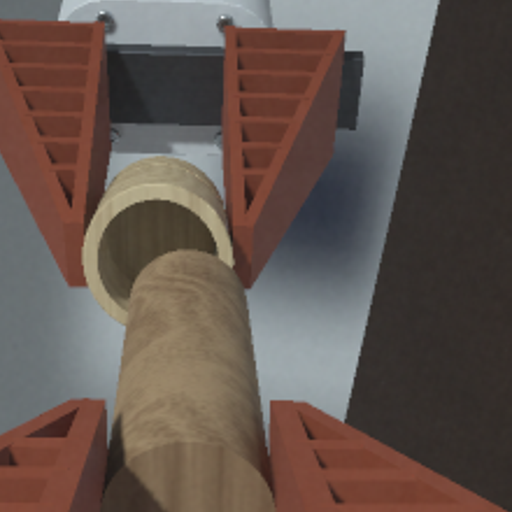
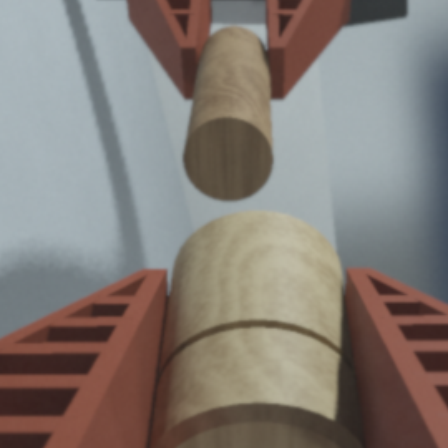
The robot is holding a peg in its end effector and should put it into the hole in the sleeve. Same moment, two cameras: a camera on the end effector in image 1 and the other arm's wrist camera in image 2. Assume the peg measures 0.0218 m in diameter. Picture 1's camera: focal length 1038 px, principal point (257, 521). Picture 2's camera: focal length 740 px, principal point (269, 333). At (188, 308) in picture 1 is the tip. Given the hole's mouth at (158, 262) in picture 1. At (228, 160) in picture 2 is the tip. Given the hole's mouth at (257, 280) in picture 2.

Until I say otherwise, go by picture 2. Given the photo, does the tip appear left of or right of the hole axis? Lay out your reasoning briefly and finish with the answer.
Tip at (228, 160), hole at (257, 280)
Gap along the axis ≈ 43.7 mm
Pushed straight in, it lands at (222, 275)
Its miss has a component of 34.3 px left
Scale that way ≈ 5.06 px/mm
Offset = 34.3 / 5.06 = 6.8 mm
Answer: left

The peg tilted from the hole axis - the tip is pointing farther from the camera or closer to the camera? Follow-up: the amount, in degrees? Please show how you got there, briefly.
Tip at (228, 160)
50 mm back along its center line: (232, 88)
If it were straight, that would be at (232, 71)
The difference has a component of 16.3 px farther from the camera
At about 3.3 px/mm, that's 16.3 / 3.3 = 4.9 mm
Its tail end leans asin(4.9 / 50) = 6° that way, so its tip points closer to the camera
Answer: 6 degrees closer
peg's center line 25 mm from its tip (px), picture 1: (188, 362)
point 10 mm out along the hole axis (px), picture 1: (157, 272)
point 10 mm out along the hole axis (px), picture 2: (256, 249)
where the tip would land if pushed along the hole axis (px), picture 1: (188, 257)
